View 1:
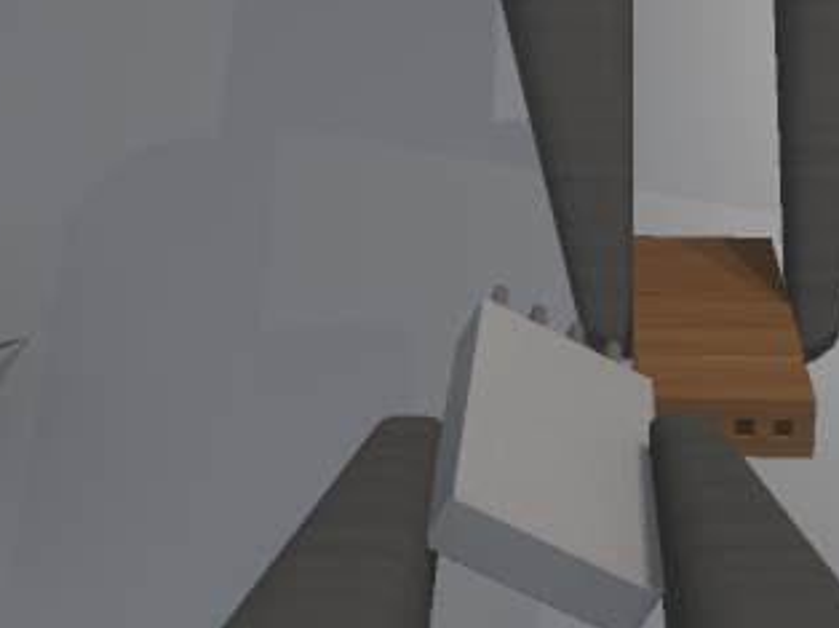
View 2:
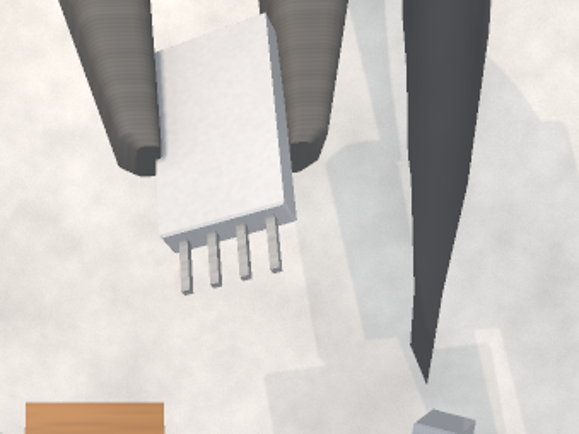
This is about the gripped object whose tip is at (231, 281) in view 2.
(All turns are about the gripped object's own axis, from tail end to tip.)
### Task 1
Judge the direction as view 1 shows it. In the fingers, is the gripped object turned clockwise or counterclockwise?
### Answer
clockwise
